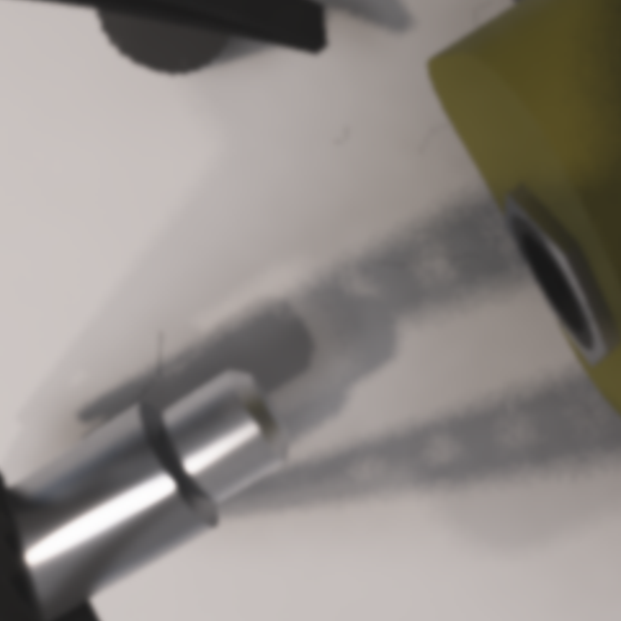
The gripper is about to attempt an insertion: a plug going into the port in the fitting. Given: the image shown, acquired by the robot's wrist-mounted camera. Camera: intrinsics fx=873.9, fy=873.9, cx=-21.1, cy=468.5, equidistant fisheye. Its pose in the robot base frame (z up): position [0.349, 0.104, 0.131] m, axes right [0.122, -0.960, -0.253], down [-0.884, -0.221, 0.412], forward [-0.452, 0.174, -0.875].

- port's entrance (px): (552, 282)
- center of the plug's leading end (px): (271, 407)
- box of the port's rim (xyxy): [522, 232, 583, 332]
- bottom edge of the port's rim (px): (581, 333)
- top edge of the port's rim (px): (523, 232)
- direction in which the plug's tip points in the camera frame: [0.76, -0.50, -0.41]
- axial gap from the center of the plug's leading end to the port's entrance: 40 mm
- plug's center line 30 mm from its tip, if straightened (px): (81, 518)
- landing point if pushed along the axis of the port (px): (535, 244)

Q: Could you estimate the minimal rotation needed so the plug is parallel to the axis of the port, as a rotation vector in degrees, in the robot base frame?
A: [-2, -2, 0]

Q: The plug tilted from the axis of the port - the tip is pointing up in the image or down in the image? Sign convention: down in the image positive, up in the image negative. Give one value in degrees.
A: -1

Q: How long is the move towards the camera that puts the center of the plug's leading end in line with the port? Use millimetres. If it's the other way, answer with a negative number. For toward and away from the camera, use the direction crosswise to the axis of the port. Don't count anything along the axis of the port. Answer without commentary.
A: -3

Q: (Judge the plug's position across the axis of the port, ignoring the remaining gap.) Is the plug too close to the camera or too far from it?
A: Too close

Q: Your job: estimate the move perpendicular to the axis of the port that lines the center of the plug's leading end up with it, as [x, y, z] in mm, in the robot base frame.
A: [-3.9, -4.1, -0.7]

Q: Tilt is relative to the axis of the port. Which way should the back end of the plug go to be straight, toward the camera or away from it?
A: Away from the camera, by 2°.

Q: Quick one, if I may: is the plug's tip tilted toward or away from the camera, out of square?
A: Away

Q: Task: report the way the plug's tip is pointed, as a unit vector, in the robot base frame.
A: [0.72, -0.69, -0.04]
